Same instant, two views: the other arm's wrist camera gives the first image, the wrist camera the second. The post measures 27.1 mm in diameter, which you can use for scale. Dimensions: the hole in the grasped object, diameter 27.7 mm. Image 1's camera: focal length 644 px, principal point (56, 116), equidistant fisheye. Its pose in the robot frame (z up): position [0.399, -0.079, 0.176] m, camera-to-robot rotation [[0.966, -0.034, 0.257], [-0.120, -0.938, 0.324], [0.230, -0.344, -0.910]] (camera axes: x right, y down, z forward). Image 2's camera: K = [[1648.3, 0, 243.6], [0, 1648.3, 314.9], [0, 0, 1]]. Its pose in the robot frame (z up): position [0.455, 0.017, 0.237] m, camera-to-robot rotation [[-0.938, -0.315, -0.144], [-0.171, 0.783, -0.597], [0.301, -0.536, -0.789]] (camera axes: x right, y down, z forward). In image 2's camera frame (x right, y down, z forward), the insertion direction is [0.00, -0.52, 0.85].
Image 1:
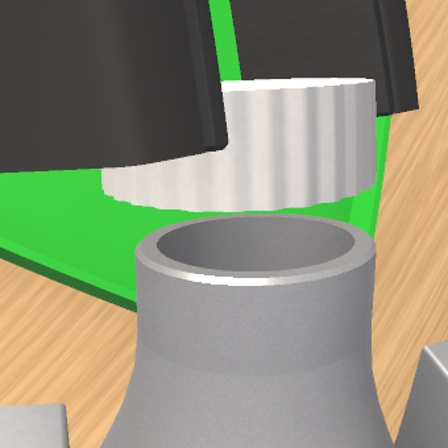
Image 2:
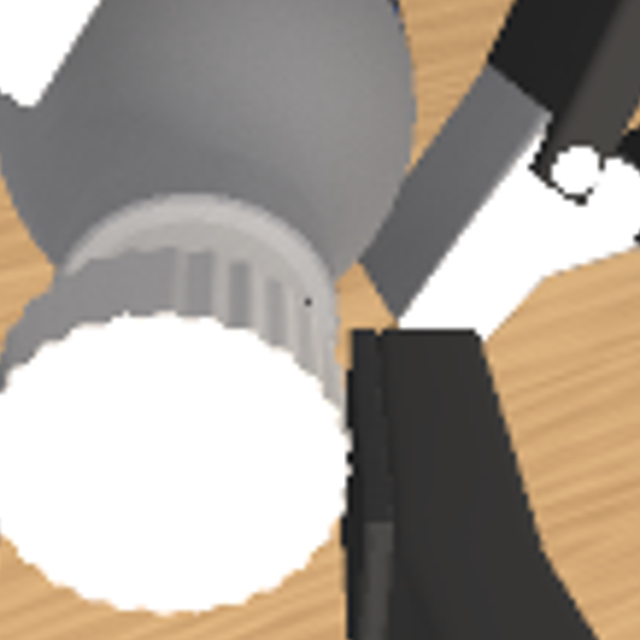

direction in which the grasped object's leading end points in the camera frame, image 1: [0.06, 1.00, 0.07]

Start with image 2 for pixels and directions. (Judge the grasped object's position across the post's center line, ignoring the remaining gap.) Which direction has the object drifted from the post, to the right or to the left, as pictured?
It has drifted to the left.

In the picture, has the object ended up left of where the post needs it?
Yes
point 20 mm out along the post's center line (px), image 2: (187, 454)
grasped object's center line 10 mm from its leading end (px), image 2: (165, 464)
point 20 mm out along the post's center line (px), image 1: (251, 58)
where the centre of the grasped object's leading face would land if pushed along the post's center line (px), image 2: (171, 362)
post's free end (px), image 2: (193, 326)
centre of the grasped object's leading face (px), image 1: (239, 180)
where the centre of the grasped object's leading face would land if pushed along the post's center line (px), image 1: (239, 230)
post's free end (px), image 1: (255, 240)
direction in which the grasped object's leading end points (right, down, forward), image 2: [0.00, -0.52, 0.85]

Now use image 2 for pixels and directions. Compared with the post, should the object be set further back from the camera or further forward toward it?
Further forward

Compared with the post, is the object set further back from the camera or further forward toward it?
Further back
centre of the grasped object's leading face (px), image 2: (169, 398)

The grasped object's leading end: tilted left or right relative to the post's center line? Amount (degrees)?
0 degrees

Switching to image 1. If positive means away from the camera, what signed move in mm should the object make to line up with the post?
-4 mm
